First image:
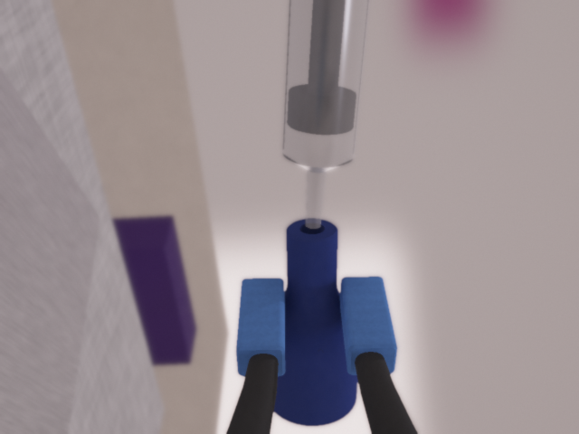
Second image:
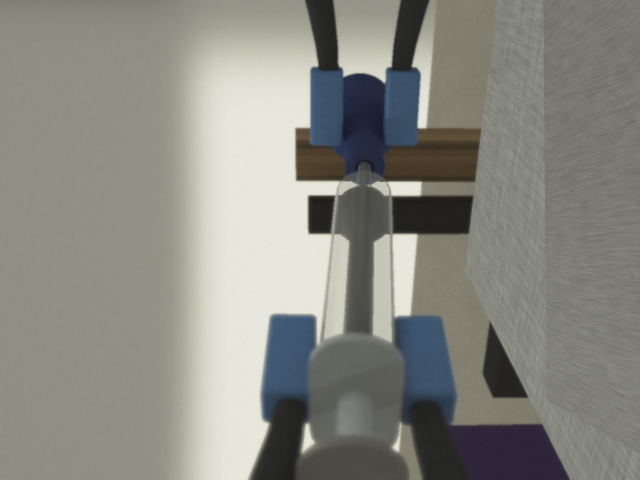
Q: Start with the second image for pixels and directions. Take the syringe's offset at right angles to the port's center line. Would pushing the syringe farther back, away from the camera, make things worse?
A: No
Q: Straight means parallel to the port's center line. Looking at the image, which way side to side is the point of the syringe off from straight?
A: Right
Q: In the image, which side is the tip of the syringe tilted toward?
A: Right
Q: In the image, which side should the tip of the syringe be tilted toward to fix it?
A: Left
